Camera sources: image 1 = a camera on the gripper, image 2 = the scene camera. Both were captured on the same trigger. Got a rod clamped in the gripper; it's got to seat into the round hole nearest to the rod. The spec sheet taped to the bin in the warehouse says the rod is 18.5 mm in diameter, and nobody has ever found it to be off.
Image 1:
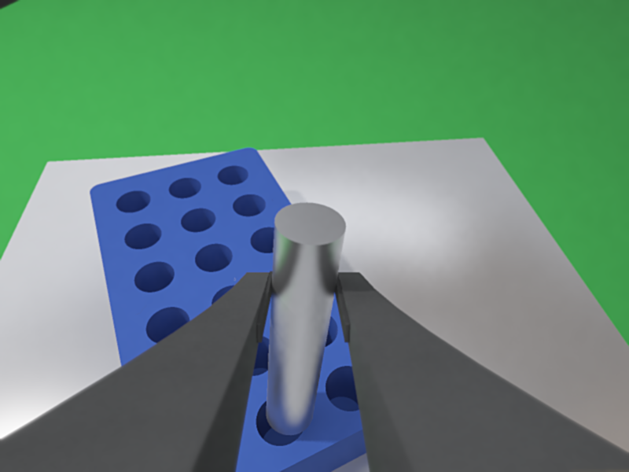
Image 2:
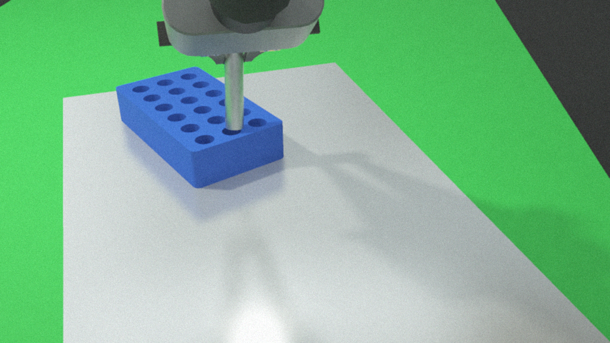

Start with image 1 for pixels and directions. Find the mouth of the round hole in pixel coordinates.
(280,419)
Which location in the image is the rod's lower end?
(289,411)
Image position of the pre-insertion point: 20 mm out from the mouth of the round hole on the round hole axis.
(279,399)
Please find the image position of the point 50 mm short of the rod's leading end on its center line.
(298,329)
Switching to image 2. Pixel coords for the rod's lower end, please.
(234,127)
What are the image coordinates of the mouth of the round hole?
(231,130)
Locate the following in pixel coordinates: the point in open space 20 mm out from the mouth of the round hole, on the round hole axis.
(230,112)
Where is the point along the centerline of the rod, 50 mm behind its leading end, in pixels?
(234,78)
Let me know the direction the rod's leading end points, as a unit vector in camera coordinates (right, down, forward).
[-0.03, 0.93, 0.37]
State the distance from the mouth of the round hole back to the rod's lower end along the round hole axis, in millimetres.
2.6 mm
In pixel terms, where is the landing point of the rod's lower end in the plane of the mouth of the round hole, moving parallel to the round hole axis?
(234,129)
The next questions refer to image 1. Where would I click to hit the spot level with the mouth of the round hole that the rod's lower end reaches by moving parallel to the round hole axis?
(289,414)
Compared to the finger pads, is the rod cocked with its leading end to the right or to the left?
left
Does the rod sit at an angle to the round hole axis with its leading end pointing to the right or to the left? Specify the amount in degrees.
left, 4.8°
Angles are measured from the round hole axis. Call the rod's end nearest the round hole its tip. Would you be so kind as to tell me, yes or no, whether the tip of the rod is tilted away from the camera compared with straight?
No
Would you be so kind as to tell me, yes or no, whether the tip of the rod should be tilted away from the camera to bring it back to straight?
Yes
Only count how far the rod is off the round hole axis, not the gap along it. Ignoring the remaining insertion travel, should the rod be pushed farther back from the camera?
No.
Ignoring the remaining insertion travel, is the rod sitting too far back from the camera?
Yes.
